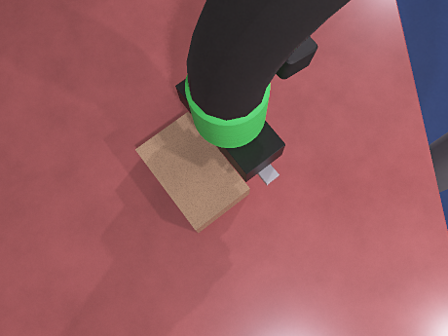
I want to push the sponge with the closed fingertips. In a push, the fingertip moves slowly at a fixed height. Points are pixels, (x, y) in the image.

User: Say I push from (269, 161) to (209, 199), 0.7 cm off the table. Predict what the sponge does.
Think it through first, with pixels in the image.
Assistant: In the image, it goes mostly left.
The center of mass is at (193, 172).
The push's line passes below the center of mass.
Pushing left, below the center of mass, turns it clockwise.
Answer: It slides, and turns clockwise by about 25° (seen from above).
